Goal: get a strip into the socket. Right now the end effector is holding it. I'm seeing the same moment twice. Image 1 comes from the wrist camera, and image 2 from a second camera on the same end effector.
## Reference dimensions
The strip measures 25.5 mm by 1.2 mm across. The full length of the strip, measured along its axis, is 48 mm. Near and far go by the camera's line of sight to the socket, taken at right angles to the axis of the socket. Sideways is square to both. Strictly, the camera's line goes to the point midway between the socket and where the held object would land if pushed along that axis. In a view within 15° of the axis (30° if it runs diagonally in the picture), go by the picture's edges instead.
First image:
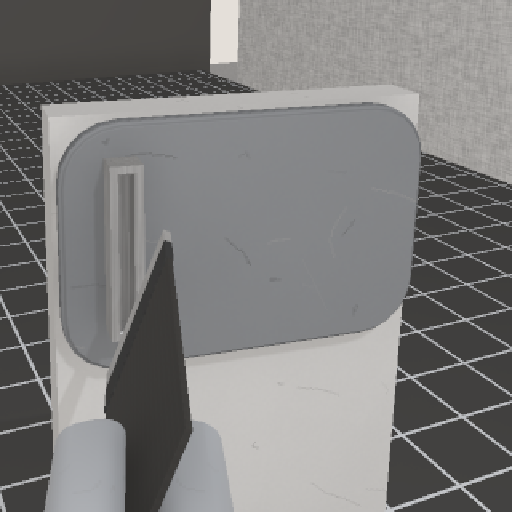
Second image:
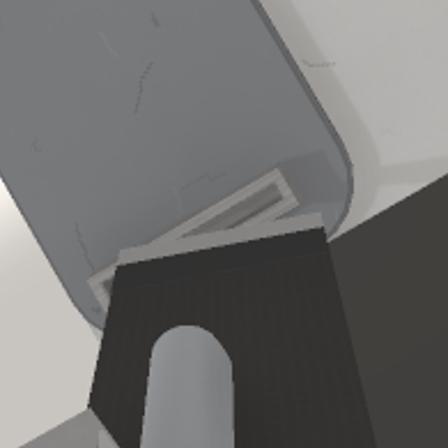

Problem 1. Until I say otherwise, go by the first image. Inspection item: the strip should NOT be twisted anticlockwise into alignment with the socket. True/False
False
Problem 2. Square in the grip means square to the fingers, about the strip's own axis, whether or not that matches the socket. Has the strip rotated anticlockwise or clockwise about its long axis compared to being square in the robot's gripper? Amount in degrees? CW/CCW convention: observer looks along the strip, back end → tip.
clockwise, 20°
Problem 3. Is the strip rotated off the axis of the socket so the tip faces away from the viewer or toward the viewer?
away
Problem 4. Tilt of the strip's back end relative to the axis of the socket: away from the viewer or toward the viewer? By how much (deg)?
toward, 7°
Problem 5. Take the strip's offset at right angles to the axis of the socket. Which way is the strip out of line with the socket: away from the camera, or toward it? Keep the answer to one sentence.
It is out of line away from the camera.
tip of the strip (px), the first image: (137, 304)
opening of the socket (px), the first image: (127, 255)
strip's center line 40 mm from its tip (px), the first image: (139, 485)
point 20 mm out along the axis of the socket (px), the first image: (162, 314)
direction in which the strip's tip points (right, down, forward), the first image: [-0.02, -0.22, 0.98]
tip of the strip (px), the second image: (220, 235)
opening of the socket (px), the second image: (191, 242)
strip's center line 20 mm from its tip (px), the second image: (221, 324)
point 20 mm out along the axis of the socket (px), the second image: (166, 289)
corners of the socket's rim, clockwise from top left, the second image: (101, 284), (273, 184), (283, 199), (110, 299)
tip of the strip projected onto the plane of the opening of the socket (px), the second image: (226, 222)
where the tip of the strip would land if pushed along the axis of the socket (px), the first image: (128, 286)
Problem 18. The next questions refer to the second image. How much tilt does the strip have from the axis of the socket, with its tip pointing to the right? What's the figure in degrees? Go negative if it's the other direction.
-11
